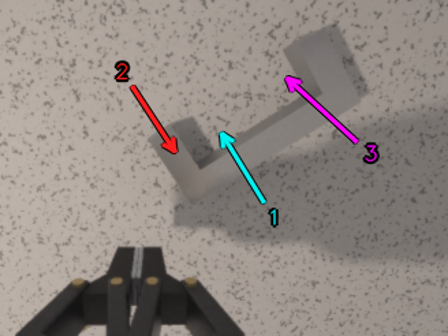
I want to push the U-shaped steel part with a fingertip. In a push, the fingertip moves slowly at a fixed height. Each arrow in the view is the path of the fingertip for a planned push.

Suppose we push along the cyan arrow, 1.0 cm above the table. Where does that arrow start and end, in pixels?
From (263, 201) to (222, 134)

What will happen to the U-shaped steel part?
It slides, and turns clockwise by about 30° (seen from above).
